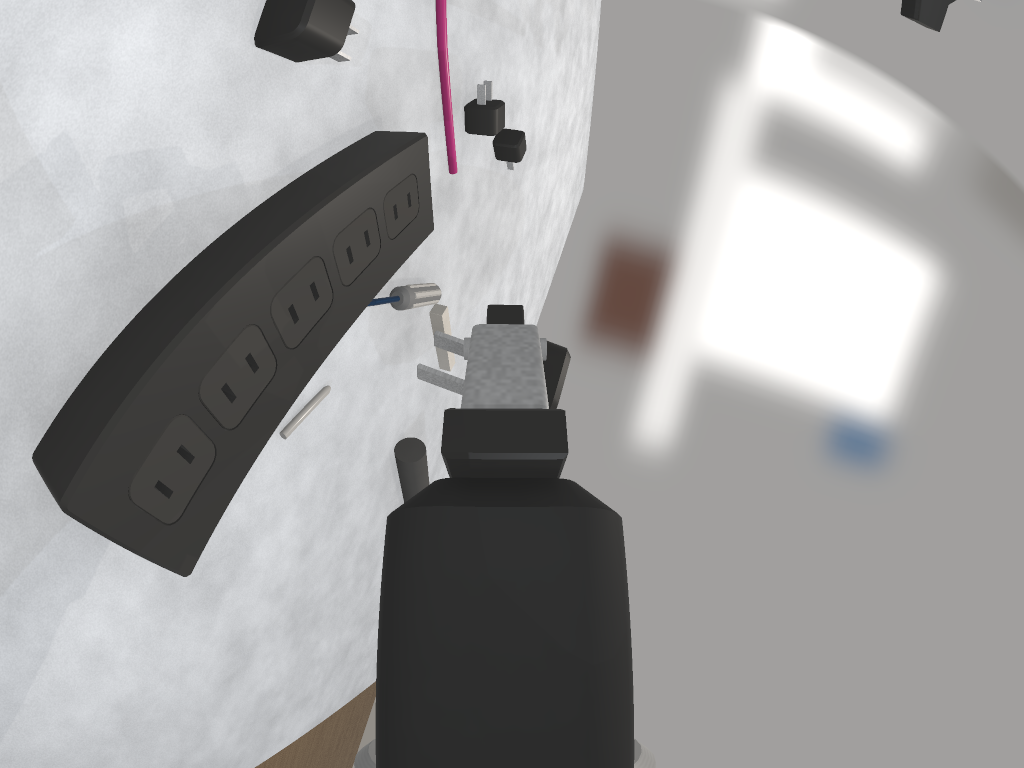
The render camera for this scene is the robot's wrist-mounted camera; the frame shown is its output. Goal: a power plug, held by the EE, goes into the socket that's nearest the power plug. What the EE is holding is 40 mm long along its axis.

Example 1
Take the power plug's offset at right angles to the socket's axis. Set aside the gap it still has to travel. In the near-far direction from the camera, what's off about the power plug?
It's too near the camera.
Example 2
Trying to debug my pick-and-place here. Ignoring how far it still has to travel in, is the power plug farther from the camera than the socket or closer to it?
Closer
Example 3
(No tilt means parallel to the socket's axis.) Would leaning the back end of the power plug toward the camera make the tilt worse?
No
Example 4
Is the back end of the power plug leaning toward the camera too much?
No
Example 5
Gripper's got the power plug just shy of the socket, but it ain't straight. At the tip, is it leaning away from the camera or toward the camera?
Toward
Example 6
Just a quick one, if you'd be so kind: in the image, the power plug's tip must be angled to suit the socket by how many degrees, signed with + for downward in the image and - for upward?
+4°
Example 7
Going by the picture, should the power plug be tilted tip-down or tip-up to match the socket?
tip-down
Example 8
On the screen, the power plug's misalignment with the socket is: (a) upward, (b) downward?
(b) downward
